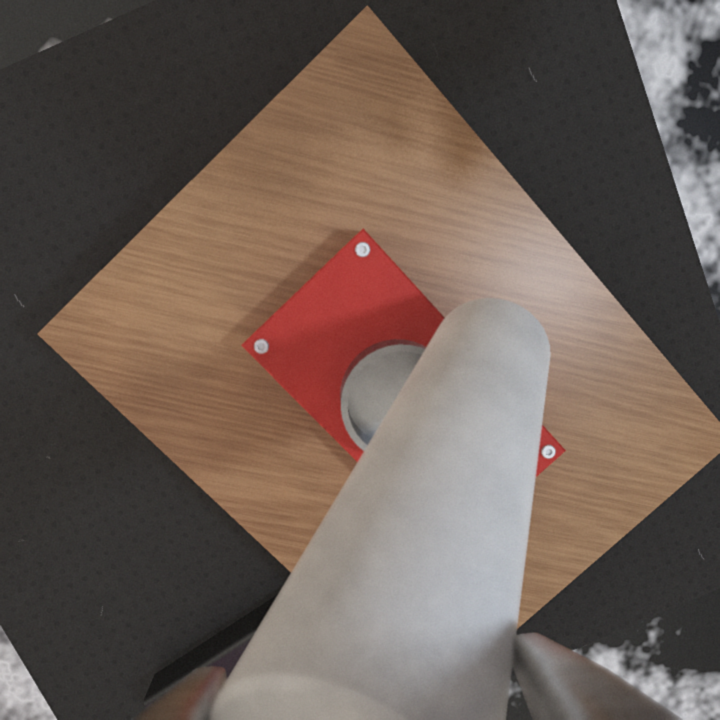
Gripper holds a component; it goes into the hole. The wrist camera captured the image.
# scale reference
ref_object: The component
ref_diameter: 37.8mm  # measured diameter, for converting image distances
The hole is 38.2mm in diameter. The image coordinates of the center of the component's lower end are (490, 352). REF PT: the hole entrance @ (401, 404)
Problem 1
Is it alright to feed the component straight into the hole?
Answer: Not yet. Tilt the component's tail end 22° to the right and 15° toward the top of the picture, pivoting on its tip. Shift the component 27.9 mm to the left and 20.3 mm toward the bottom of the picture. Then guide it straight in.
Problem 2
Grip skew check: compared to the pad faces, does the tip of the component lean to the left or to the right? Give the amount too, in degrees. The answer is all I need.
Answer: 23° right
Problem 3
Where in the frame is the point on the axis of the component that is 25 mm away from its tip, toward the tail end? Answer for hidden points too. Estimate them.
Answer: (478, 385)
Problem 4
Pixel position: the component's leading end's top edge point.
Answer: (490, 298)
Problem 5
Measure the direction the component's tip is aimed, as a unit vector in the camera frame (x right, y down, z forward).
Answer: [0.33, -0.41, 0.85]
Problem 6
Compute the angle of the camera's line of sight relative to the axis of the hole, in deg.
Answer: 15
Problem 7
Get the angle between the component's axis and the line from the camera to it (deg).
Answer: 25
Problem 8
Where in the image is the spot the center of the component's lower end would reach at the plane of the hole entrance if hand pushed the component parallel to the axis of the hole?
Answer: (481, 347)
